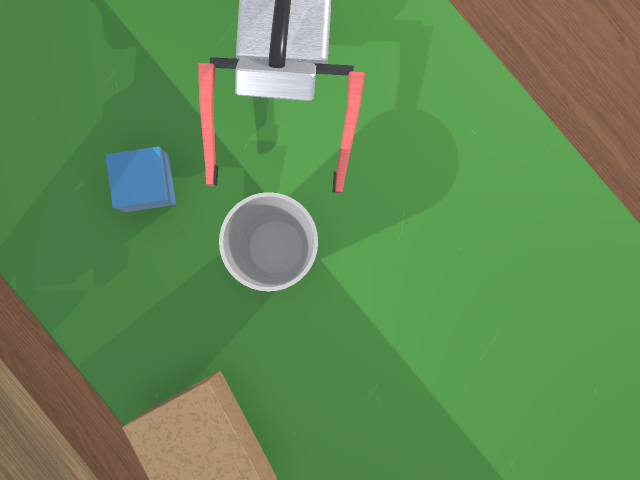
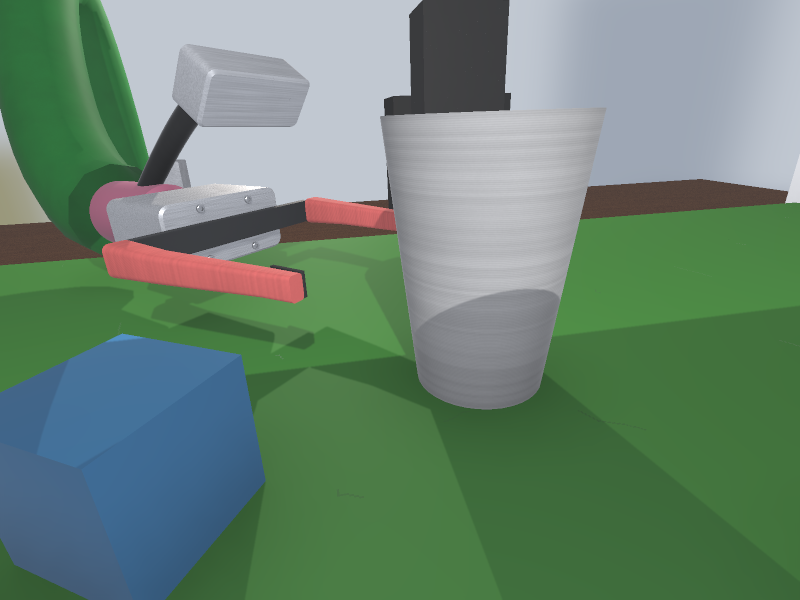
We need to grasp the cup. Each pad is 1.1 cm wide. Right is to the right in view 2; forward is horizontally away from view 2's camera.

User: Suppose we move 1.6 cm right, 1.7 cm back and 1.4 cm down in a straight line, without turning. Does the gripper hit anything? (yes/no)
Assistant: no
